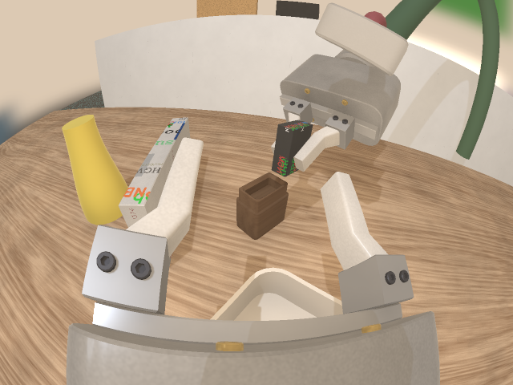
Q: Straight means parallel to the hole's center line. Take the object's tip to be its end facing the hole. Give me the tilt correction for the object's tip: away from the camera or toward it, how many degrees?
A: Away from the camera, 5°
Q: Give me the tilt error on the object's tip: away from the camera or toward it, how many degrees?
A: Toward the camera, 5°
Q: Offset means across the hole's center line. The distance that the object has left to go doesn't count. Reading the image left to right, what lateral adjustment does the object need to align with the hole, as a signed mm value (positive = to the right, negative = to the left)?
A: -16.5 mm
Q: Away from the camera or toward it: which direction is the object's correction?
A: Toward the camera.
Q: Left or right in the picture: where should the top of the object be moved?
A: Left
